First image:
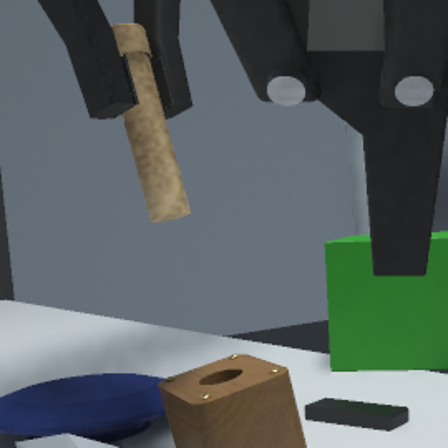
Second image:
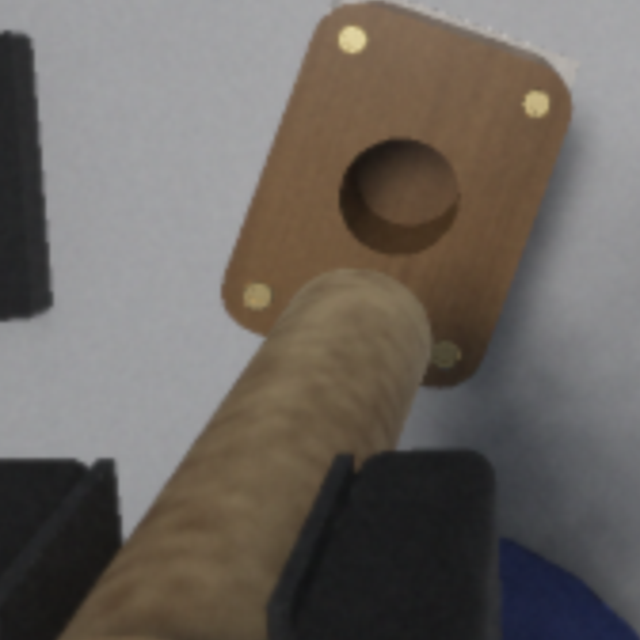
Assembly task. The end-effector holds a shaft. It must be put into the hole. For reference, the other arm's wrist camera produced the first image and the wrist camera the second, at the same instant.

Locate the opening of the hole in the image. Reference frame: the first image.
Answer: [220, 376]
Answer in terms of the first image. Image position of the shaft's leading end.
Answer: [170, 217]
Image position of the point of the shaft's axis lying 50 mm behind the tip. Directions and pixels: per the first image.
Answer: [133, 81]
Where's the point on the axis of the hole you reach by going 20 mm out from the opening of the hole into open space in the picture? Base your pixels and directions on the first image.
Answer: [207, 326]
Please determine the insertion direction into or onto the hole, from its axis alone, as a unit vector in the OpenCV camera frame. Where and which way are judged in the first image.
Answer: [0.21, 0.95, 0.24]
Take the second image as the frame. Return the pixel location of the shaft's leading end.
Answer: [356, 339]
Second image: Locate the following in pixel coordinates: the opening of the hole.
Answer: [399, 197]
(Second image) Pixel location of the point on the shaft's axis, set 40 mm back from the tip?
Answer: [230, 582]
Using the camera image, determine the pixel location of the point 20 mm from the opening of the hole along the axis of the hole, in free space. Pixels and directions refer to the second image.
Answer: [389, 222]
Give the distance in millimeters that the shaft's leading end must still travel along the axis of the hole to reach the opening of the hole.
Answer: 62 mm
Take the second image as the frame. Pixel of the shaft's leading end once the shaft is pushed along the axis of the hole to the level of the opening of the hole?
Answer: [400, 224]
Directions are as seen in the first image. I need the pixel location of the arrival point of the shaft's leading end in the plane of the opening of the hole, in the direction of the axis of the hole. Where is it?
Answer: [213, 376]
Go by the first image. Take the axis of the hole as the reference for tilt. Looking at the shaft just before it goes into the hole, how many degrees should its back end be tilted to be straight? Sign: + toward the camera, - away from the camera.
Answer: +10°
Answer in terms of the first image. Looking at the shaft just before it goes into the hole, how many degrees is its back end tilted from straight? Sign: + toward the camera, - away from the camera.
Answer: -10°
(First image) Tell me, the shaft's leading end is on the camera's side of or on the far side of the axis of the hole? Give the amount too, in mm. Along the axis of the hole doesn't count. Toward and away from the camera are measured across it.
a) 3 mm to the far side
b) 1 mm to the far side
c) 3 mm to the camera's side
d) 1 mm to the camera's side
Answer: a
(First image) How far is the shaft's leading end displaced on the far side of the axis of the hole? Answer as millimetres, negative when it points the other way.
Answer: 3
